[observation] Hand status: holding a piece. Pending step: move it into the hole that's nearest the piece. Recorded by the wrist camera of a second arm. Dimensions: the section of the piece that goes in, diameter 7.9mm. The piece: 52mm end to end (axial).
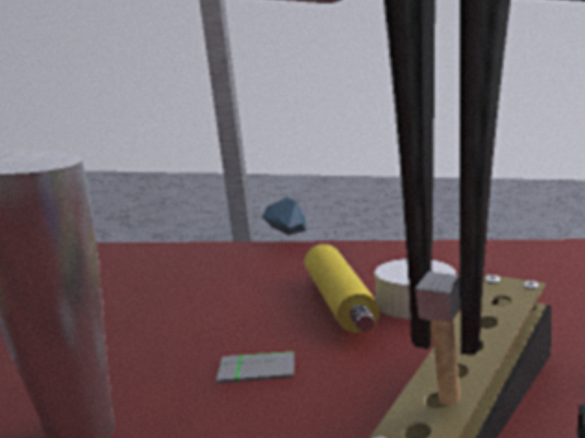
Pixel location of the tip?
[450, 399]
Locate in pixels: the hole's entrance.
[437, 399]
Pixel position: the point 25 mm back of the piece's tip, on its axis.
[444, 346]
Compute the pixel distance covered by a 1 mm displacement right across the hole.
2.7
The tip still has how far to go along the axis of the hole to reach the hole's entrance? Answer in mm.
1.7 mm
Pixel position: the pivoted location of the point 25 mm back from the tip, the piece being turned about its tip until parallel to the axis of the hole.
[444, 346]
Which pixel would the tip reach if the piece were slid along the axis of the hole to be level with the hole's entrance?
[450, 402]
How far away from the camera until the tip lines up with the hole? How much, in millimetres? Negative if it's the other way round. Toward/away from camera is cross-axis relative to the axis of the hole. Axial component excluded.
2.7
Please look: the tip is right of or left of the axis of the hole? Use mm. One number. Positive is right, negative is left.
4.6
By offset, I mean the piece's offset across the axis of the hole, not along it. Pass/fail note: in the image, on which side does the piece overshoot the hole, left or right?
Right
